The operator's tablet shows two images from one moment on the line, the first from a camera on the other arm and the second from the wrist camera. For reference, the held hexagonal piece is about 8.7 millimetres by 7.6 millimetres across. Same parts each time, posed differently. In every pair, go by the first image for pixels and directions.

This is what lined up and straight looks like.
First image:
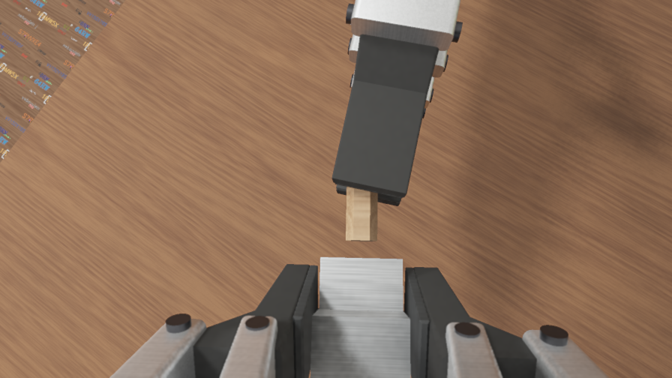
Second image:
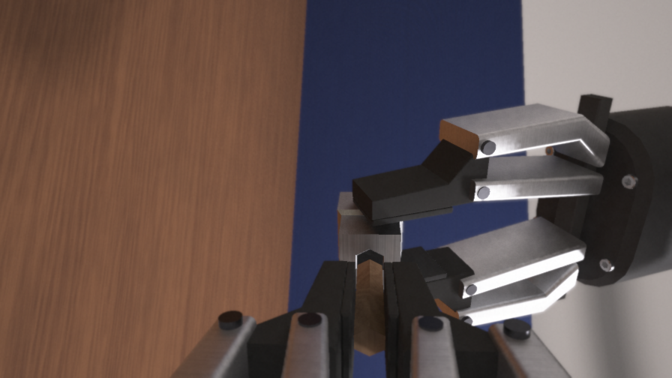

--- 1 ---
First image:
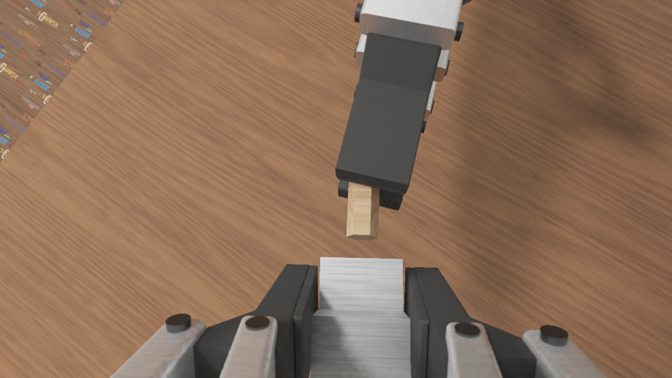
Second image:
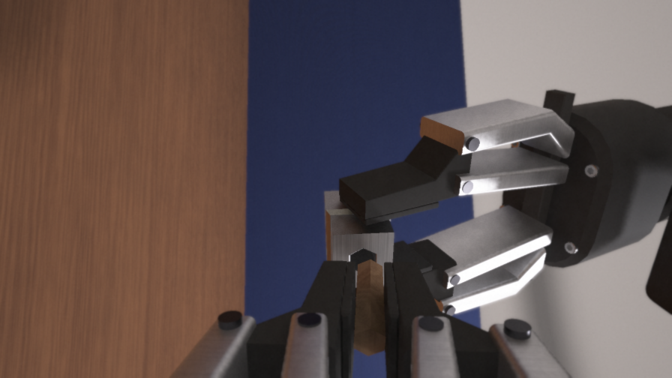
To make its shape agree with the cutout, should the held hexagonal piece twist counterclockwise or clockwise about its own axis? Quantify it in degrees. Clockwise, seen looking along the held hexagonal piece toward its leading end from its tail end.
Counterclockwise, 3°
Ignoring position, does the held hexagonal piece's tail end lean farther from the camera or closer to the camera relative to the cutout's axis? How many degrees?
Farther, 8°
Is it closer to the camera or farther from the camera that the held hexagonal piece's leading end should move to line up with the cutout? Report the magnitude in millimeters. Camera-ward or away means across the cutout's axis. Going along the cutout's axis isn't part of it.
Farther, 1 mm
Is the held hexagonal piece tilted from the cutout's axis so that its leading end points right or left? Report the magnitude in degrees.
Left, 1°
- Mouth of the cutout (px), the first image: (361, 258)
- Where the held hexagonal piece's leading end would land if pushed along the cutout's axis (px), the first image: (361, 258)

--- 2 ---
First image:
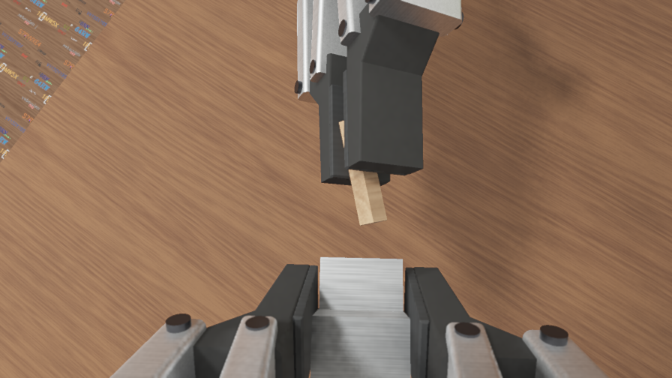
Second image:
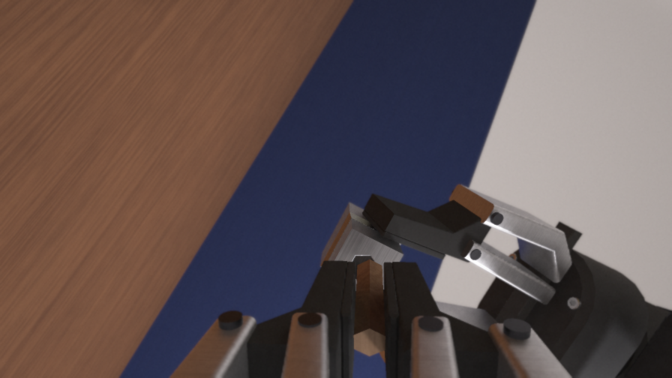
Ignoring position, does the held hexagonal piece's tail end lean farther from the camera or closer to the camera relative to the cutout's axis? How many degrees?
Closer, 3°
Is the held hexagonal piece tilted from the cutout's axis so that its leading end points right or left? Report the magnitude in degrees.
Right, 12°
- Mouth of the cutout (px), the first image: (361, 258)
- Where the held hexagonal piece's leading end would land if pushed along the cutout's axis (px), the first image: (373, 258)
